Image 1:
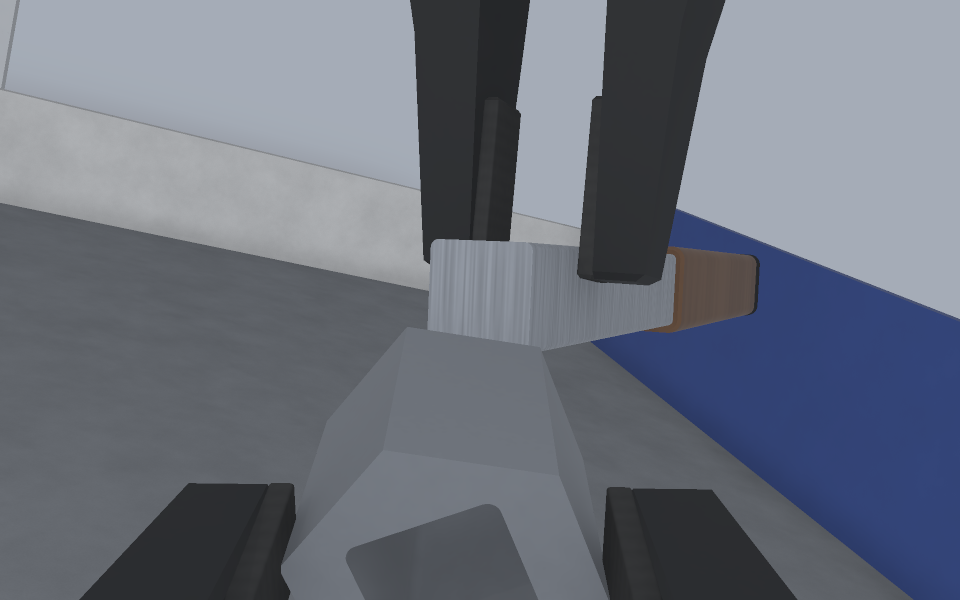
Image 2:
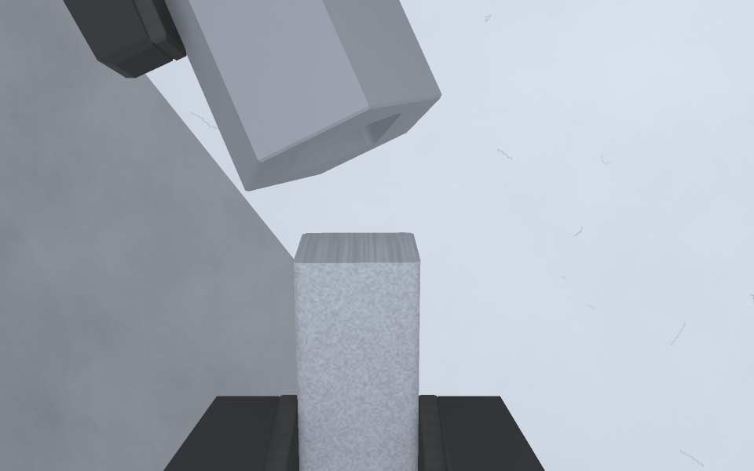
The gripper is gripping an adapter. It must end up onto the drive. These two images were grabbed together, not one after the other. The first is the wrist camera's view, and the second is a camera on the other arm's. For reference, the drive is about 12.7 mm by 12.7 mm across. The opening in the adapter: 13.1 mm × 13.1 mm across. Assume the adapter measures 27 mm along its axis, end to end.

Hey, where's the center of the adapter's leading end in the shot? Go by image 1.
(455, 438)
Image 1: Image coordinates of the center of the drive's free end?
(478, 296)
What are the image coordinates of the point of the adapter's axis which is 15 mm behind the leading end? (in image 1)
(452, 514)
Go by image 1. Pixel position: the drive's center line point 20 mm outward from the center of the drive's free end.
(394, 300)
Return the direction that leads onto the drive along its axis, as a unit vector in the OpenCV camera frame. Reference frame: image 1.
[0.40, -0.02, 0.92]
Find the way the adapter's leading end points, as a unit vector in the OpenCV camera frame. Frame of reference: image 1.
[0.00, -0.33, 0.94]
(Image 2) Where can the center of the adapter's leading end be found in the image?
(341, 146)
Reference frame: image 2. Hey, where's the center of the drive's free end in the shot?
(357, 246)
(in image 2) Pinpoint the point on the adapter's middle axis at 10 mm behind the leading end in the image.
(309, 72)
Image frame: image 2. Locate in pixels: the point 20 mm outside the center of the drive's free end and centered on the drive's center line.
(356, 54)
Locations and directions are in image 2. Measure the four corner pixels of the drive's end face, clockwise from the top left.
(302, 233), (413, 232), (421, 262), (292, 263)
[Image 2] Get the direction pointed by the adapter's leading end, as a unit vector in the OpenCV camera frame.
[0.40, 0.91, -0.07]
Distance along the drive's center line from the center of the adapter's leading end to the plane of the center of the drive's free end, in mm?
8.9 mm
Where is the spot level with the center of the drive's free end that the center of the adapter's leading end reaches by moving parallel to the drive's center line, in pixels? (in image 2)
(342, 217)
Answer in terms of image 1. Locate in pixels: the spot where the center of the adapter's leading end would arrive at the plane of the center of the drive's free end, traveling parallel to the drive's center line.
(489, 426)
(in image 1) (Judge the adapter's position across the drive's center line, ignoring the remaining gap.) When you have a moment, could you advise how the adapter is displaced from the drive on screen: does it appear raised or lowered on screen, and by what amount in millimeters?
Lowered, 14.8 mm
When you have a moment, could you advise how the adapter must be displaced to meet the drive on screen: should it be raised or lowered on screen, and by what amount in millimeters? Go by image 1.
Raised, 14.8 mm
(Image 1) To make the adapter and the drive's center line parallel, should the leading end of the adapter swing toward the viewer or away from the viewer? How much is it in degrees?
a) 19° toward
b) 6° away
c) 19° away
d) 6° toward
a
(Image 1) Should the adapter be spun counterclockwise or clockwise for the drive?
Clockwise
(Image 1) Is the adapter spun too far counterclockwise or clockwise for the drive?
Counterclockwise
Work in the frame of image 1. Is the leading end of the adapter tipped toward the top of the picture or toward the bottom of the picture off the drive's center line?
up
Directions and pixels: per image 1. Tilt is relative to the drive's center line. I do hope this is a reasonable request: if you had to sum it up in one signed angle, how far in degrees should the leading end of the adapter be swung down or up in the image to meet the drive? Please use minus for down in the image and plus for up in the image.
-22°
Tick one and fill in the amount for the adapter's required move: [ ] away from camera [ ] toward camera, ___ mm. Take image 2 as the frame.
Toward camera, 14.9 mm
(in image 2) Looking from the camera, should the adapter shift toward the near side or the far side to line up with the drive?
Near side
